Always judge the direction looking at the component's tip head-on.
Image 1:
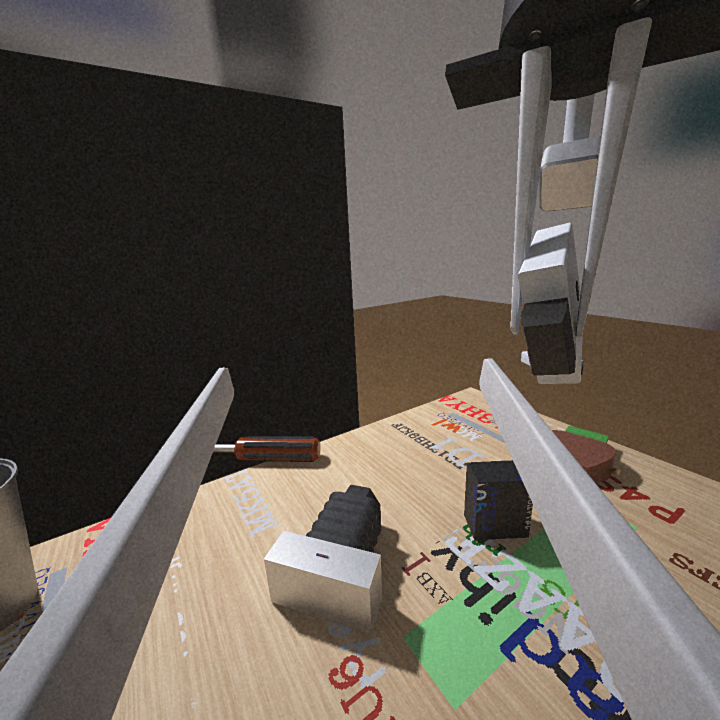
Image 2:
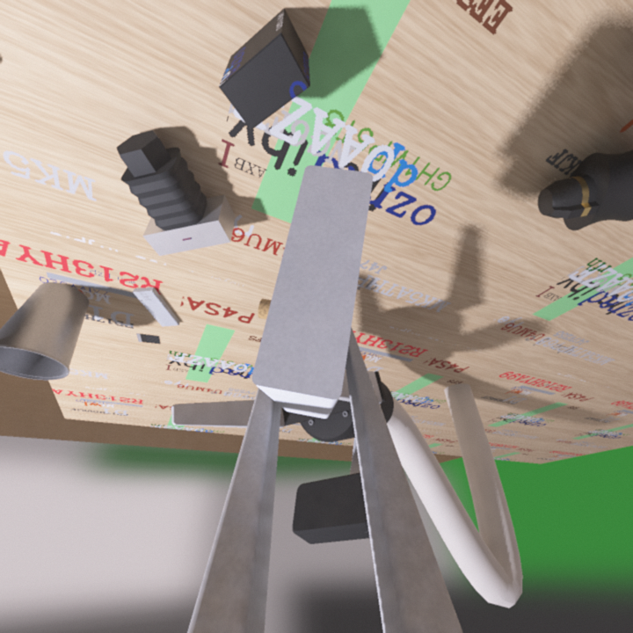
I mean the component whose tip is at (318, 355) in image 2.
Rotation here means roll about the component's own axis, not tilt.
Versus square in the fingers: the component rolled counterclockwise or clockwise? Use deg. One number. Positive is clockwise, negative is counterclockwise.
-12

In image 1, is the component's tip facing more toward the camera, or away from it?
toward

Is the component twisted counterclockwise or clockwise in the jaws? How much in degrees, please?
counterclockwise, 12 degrees
